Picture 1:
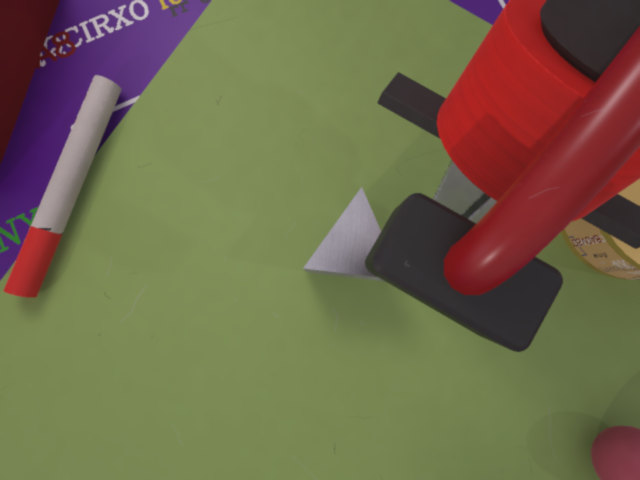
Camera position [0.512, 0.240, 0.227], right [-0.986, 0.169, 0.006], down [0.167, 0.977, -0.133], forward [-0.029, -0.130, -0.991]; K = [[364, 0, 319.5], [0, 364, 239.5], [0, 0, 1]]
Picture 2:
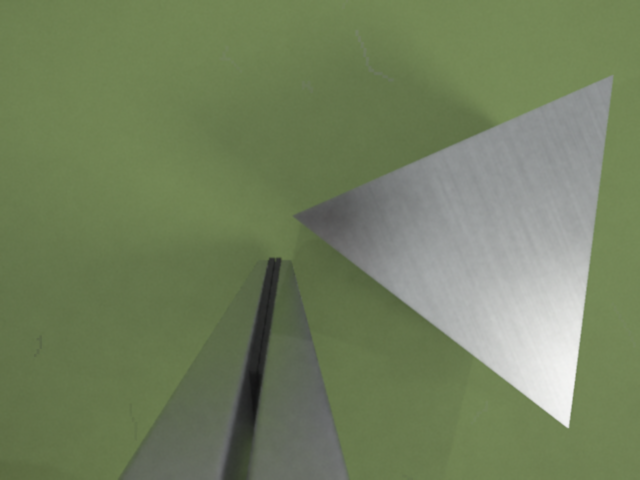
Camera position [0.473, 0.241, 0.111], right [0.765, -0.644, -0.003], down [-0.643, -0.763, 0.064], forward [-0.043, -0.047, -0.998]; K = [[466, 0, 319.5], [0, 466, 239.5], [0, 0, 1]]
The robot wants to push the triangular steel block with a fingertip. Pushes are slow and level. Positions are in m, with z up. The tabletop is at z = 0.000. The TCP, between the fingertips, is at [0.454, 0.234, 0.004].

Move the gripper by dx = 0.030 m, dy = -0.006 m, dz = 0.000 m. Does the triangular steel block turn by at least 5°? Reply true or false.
true

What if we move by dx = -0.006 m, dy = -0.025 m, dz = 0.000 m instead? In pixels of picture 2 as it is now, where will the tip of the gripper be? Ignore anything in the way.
[325, 385]

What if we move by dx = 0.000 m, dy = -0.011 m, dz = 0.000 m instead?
[308, 324]

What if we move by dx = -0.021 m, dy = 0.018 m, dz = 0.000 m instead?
[157, 287]
